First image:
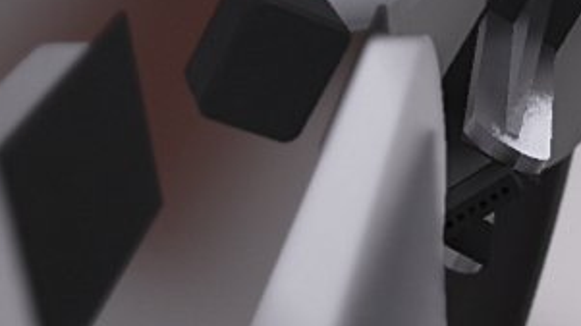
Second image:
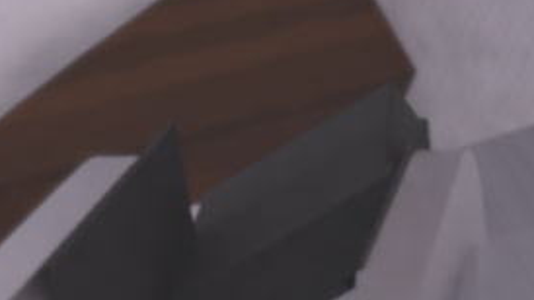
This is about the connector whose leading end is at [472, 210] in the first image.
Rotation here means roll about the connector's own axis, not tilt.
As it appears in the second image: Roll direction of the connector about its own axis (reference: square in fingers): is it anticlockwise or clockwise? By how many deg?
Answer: Anticlockwise, 28°

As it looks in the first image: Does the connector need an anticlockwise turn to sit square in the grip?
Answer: Yes

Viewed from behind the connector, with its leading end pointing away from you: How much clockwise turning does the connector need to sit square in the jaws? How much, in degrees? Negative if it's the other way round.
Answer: +28

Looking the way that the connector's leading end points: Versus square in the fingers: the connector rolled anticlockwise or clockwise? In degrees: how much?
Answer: Anticlockwise, 28°
